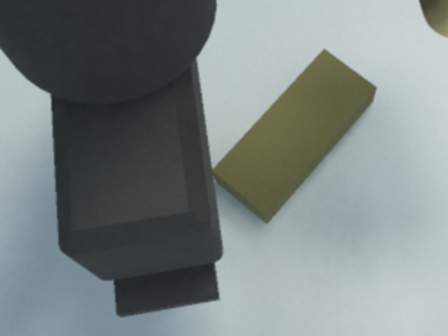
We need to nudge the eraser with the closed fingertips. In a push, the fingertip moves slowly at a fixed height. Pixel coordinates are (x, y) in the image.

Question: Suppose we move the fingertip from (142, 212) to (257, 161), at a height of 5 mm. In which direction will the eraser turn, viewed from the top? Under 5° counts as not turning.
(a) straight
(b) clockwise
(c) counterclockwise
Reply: a
